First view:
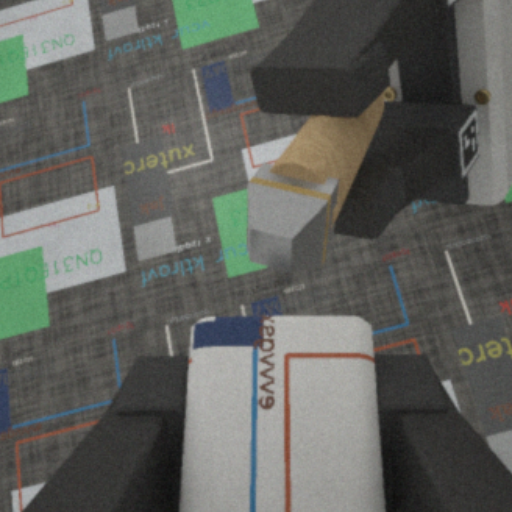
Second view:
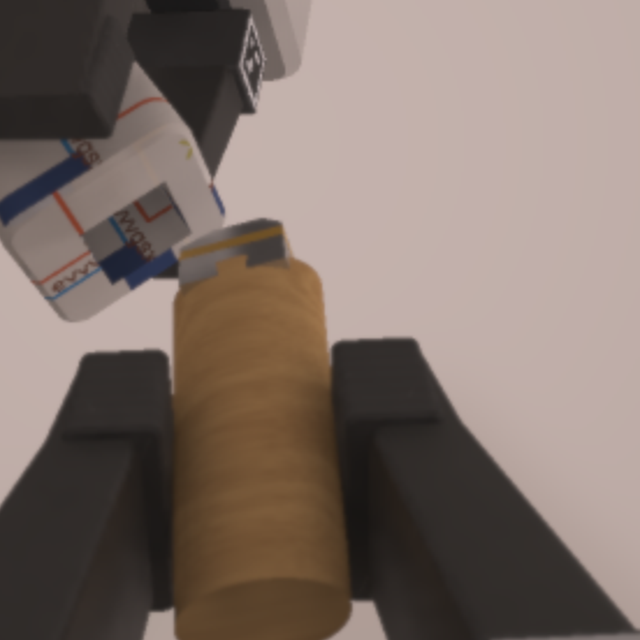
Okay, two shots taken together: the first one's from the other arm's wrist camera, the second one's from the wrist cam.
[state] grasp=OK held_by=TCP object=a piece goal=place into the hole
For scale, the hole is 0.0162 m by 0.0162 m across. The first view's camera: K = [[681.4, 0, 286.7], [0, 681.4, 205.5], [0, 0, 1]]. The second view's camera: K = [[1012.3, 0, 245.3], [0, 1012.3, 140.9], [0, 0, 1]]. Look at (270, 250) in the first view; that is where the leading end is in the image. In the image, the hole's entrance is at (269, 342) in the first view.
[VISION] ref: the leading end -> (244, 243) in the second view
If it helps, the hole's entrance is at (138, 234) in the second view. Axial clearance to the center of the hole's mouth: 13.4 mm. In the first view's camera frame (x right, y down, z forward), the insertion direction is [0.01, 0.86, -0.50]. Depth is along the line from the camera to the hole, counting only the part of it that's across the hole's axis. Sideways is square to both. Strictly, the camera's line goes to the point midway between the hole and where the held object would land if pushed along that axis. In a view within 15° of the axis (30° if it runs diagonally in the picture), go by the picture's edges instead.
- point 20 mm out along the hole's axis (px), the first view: (270, 250)
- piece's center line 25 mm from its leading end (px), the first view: (311, 182)
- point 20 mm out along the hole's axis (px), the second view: (195, 320)
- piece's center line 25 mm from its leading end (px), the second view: (249, 353)
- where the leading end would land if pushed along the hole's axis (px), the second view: (204, 190)
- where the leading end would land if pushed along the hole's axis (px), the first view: (270, 318)
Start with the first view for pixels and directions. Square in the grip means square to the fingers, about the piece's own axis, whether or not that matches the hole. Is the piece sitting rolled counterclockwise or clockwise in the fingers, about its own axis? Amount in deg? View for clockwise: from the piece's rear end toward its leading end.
15 deg counterclockwise
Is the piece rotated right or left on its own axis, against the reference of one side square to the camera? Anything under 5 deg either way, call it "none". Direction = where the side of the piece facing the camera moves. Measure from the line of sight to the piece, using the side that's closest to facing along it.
left
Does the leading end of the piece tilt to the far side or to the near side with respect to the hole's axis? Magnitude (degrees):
25 deg to the near side
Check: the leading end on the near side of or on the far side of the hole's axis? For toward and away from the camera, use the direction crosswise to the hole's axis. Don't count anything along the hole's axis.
near side
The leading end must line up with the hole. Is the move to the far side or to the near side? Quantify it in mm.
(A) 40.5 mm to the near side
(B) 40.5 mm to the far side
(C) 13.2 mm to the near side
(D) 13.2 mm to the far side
D
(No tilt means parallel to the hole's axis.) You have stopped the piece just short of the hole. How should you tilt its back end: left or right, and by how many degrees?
Left, 20°
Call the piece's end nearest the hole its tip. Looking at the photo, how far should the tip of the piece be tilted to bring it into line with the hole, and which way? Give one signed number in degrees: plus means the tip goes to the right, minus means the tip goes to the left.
20°
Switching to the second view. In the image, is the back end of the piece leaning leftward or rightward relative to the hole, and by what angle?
Leftward, 21°
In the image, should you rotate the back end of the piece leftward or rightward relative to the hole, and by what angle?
Rightward, 21°
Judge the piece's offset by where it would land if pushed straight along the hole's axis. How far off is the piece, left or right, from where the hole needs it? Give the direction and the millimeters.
13.2 mm right
